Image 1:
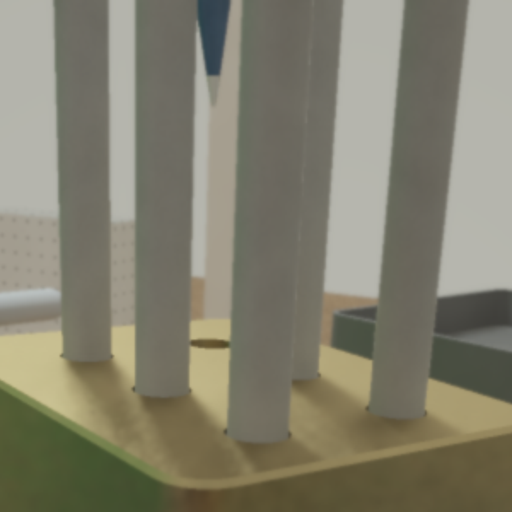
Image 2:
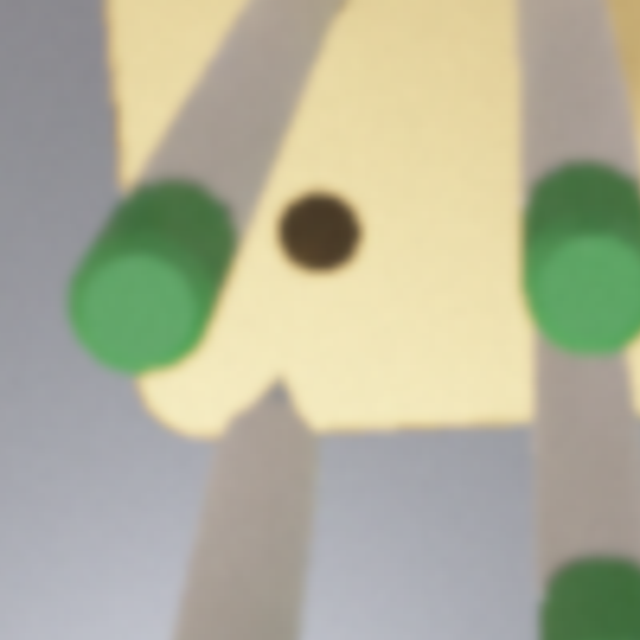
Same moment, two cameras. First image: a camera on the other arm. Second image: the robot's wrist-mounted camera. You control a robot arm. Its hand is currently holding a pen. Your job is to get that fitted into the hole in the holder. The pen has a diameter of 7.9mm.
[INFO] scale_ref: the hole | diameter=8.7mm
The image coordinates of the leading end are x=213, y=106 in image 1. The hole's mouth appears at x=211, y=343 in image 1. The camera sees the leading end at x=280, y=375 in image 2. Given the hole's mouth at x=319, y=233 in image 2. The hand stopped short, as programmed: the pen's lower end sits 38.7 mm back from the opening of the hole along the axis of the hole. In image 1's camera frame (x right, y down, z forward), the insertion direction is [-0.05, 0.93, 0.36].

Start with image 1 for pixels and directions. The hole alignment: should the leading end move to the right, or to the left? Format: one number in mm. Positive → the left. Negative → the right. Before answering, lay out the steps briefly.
Leading end at x=213, y=106, hole at x=211, y=343
Gap along the axis ≈ 38.7 mm
Pushed straight in, it lands at x=207, y=341
Its miss has a component of 4.1 px to the left
Scale that way ≈ 5.68 px/mm
Offset = 4.1 / 5.68 = 0.7 mm
Answer: -0.7

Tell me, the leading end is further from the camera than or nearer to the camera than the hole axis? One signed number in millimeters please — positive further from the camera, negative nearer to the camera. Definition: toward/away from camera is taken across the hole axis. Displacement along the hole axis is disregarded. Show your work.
Image 1: leading end at x=213, y=106, hole at x=211, y=343
Image 2: leading end at x=280, y=375, hole at x=319, y=233
Let g be the gap along the axis, d the offset away from image 1's camera, and s the offset to the right in image 1
s ≈ -0.7 mm
In image 1 it looks 38.2 mm out along the axis: 0.98 g + 0.21 d = 38.2
In image 2 it looks 12.0 mm out along the axis: 0.26 g + 0.94 d - 0.23 s = 12.0
Solving: g = 38.6 mm, d = 1.9 mm
Answer: 1.9
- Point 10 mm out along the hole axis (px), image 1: x=212, y=286
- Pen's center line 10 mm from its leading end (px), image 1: x=213, y=38
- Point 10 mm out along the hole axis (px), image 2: x=311, y=260
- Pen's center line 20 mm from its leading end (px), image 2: x=266, y=458
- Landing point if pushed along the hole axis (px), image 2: x=316, y=253

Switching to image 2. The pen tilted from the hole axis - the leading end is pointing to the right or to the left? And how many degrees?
2° left

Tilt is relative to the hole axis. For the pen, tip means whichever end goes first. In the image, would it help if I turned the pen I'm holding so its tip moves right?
Yes
